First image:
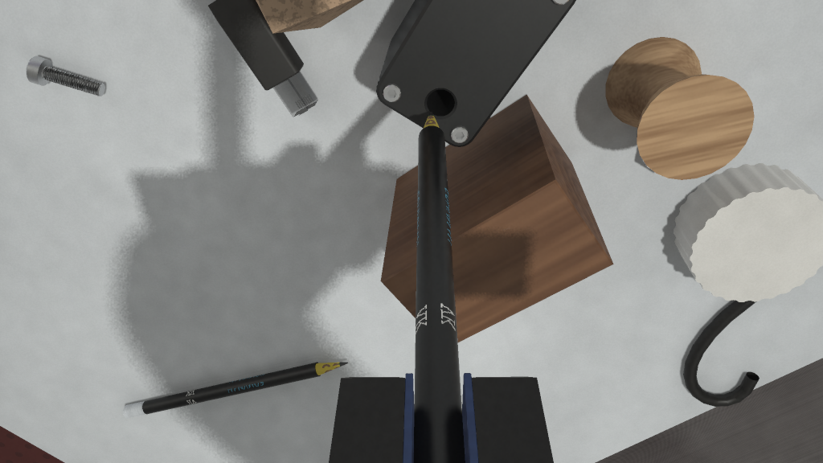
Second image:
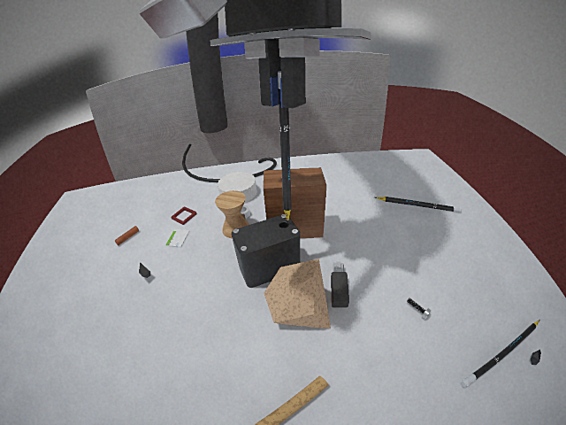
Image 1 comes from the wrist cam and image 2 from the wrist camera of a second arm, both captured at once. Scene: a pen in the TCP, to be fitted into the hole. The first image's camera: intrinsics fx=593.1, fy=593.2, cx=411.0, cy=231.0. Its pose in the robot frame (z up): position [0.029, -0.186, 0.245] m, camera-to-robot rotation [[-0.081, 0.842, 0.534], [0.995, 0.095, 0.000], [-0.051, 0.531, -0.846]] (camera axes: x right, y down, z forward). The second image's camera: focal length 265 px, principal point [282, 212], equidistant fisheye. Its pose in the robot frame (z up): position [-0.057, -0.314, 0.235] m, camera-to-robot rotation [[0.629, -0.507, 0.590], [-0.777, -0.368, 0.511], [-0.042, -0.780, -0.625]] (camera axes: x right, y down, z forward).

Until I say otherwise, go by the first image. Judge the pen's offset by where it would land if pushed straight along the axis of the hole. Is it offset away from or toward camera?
Away
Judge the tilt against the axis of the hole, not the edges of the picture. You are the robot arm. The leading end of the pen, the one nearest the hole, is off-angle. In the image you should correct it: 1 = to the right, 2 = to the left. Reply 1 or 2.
1
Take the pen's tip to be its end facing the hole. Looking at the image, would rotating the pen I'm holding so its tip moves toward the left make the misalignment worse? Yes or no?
Yes
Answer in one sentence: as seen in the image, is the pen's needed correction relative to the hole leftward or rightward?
Its needed correction is rightward.
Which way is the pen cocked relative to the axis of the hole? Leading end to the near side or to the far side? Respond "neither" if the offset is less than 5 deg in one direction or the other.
neither
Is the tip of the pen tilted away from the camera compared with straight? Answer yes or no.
no
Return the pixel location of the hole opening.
[440, 103]
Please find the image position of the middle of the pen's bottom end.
[431, 112]
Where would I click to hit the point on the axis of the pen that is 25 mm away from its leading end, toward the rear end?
[431, 148]
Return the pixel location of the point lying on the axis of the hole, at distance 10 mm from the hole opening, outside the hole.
[440, 114]
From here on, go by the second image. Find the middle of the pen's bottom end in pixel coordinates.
[287, 223]
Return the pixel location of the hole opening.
[283, 224]
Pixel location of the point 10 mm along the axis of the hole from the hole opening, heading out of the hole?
[283, 217]
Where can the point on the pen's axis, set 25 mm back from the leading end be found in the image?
[287, 202]
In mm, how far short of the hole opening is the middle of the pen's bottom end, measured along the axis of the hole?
1.2 mm
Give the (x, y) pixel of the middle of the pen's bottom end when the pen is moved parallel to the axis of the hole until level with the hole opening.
[287, 224]
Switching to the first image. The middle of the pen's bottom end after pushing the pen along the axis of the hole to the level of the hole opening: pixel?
[431, 111]
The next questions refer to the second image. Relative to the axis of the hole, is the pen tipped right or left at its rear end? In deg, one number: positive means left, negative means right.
-1
